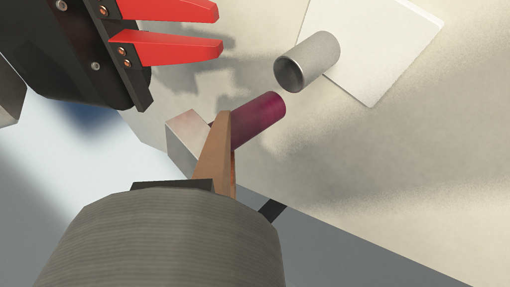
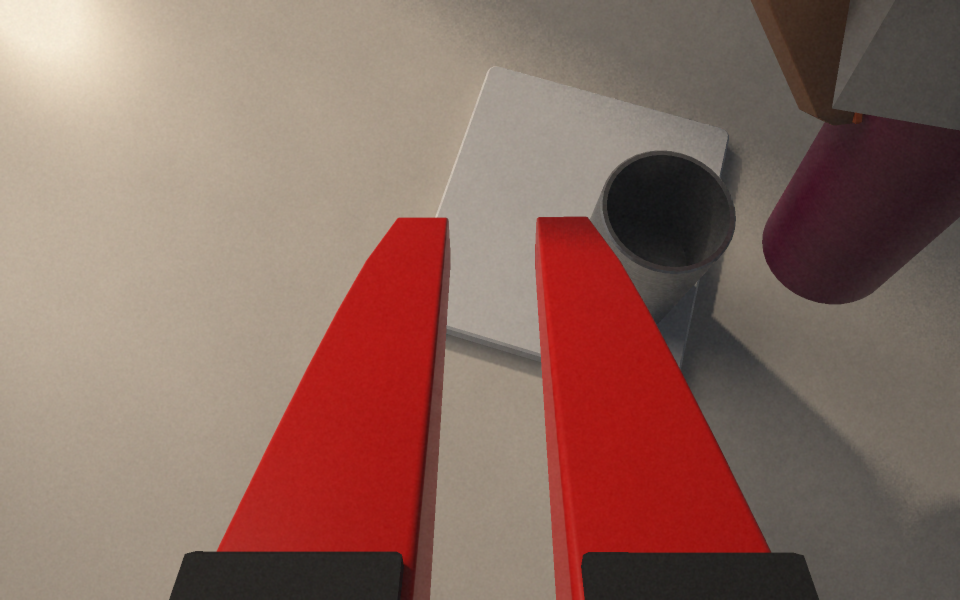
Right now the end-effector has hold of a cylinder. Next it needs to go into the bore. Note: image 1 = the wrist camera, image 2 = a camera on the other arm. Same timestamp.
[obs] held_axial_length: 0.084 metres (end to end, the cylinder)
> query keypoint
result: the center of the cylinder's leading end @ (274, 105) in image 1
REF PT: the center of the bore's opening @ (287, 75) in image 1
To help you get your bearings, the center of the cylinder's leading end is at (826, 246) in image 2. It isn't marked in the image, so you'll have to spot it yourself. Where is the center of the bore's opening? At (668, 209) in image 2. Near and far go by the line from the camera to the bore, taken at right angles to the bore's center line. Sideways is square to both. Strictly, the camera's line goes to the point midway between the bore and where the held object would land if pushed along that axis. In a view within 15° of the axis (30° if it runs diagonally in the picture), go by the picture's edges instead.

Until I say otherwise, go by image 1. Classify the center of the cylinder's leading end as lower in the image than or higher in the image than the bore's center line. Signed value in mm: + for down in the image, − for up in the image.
11
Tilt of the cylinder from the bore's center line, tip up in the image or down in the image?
Down
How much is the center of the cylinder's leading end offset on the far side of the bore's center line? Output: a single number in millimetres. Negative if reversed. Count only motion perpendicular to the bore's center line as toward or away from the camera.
28
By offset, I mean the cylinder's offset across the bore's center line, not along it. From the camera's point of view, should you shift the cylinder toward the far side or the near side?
The near side
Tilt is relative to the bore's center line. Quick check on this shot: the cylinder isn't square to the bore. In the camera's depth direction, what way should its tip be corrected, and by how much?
Toward the camera, 7°
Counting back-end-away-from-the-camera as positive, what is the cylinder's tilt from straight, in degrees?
-7 degrees
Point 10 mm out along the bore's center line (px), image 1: (278, 82)
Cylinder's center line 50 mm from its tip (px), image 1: (225, 134)
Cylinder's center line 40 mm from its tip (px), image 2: (923, 128)
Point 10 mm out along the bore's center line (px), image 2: (683, 185)
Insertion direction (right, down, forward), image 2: [-0.04, 0.33, 0.94]
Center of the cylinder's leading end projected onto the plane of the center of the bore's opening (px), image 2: (815, 255)
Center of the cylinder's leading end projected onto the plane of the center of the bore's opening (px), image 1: (277, 102)
